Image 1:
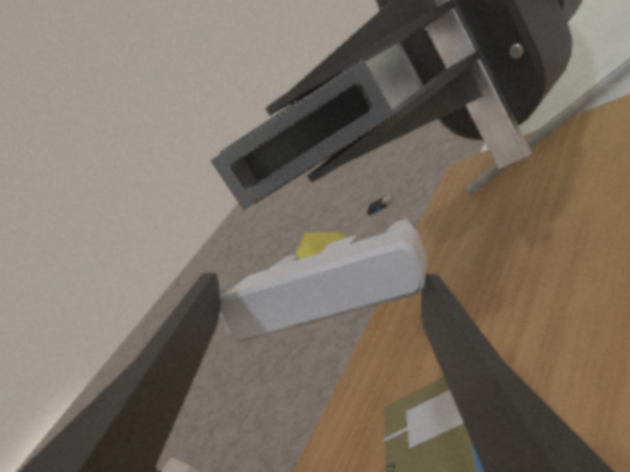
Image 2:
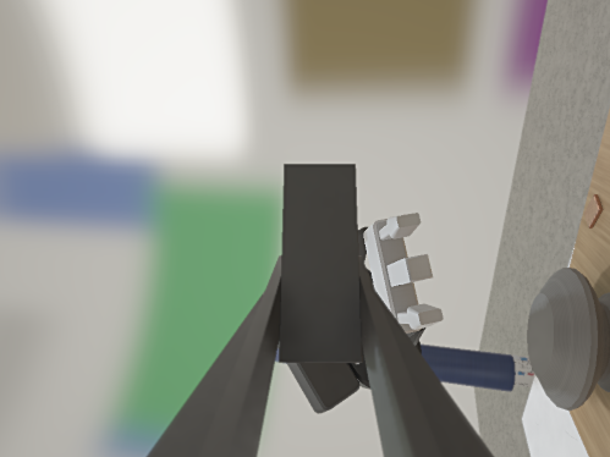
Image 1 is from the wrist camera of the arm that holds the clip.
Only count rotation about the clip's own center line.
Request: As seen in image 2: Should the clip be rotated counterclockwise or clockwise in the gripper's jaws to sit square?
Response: Counterclockwise
